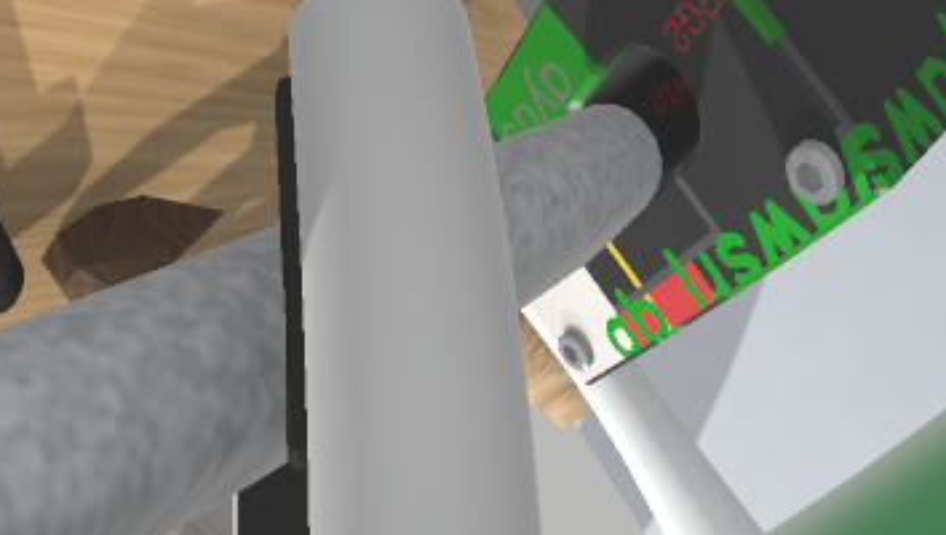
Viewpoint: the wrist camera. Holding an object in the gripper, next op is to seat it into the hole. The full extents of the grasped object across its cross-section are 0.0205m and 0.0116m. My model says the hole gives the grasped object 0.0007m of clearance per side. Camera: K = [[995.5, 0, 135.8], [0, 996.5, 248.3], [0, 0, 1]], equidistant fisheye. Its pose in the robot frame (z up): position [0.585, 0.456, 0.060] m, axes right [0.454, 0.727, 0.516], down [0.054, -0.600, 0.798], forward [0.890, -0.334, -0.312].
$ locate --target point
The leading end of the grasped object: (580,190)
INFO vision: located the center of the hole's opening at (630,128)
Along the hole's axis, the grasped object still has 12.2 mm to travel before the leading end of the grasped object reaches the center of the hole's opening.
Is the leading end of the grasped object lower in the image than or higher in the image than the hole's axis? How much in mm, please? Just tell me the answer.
2 mm lower
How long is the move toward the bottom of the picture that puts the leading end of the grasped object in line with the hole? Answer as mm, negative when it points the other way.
-2
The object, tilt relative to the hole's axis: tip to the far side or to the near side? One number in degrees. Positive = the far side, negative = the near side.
29
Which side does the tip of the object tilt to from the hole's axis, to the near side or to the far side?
Far side
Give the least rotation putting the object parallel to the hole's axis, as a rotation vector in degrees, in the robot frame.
[1, -1, 29]
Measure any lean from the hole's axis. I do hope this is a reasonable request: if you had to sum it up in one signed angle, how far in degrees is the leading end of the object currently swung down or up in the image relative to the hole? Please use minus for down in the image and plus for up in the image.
-3°
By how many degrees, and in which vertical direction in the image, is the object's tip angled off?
3° down
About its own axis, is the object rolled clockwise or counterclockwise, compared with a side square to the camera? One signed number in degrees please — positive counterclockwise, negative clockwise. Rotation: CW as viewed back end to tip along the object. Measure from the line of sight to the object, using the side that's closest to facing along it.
16
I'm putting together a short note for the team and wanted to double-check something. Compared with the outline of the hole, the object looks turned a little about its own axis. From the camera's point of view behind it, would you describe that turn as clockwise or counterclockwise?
Counterclockwise
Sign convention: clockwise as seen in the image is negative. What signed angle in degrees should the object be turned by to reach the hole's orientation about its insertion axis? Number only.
-4
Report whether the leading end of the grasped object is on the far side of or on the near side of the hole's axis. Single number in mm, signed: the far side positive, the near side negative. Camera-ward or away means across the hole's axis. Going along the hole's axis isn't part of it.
-3
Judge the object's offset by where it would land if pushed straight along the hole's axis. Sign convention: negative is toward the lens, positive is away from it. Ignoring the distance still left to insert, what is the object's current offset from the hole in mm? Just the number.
-3
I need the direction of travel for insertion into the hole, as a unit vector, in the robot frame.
[0.53, 0.85, 0.00]
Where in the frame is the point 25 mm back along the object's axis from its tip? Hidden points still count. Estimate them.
(462,255)
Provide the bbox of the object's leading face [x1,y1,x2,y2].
[506, 104, 661, 271]
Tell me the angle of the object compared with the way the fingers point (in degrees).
57
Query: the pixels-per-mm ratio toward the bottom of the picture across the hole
9.1
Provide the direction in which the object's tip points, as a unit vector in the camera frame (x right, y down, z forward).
[0.74, -0.26, 0.62]
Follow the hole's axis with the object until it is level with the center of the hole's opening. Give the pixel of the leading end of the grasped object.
(654,138)
